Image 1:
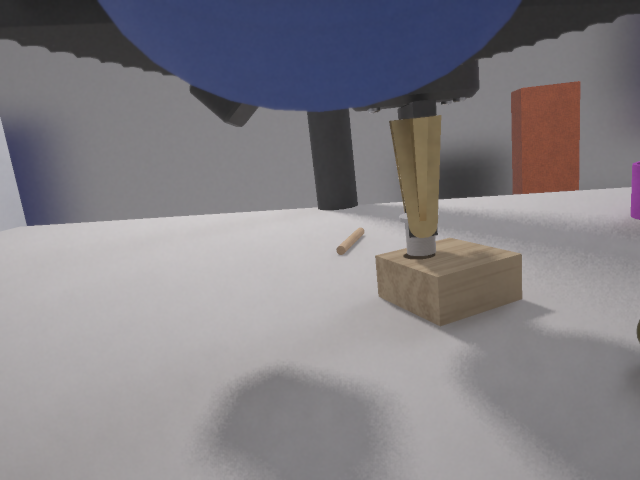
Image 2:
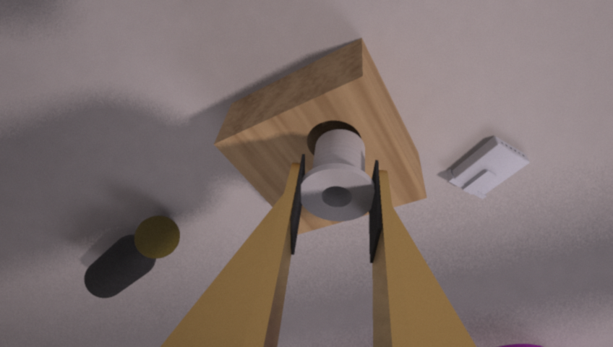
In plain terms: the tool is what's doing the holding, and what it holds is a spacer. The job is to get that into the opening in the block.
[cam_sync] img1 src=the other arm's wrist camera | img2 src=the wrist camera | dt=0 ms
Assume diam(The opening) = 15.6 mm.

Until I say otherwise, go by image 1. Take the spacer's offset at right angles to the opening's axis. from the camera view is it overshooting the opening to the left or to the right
to the right
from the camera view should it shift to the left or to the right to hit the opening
to the left
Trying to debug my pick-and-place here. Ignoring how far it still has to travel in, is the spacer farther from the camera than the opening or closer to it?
Farther
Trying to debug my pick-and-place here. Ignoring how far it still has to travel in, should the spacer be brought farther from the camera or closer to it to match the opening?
Closer
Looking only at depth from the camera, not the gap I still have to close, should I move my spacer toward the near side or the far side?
Toward the near side.
